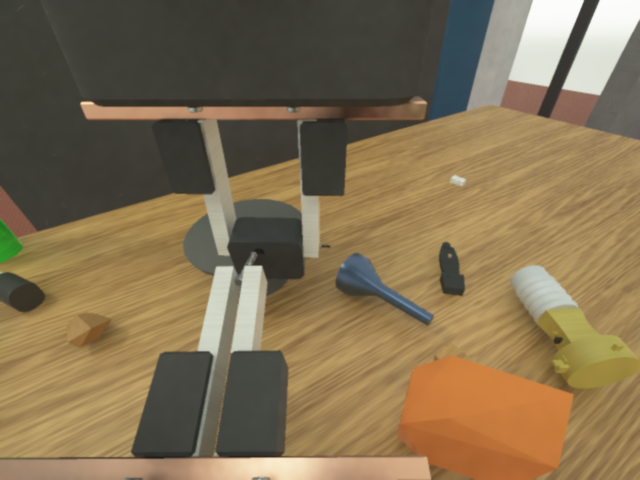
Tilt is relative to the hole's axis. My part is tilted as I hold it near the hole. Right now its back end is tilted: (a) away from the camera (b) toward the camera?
b
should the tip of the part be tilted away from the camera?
no
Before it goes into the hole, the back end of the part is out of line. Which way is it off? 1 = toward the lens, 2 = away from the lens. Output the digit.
1
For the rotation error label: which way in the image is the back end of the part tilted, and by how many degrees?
Left, 9°
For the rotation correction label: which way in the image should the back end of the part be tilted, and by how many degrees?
Right, 9°
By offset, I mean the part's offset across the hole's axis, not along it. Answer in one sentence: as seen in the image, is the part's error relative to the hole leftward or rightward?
Its error is leftward.
